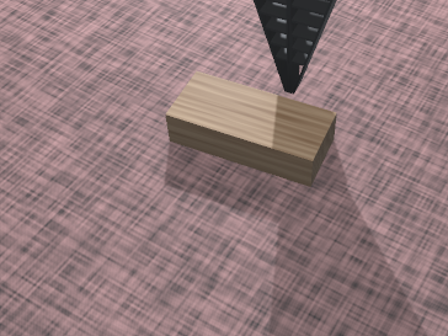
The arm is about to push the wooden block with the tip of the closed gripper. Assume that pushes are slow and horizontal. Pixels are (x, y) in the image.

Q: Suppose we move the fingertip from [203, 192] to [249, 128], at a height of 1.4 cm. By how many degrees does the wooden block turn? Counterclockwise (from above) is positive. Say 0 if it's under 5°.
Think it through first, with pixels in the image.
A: In the image, it goes mostly up.
The center of mass is at [251, 127].
The push's line passes through the center of mass.
Pushing up, through the center of mass, slides it with almost no turn.
Answer: 0
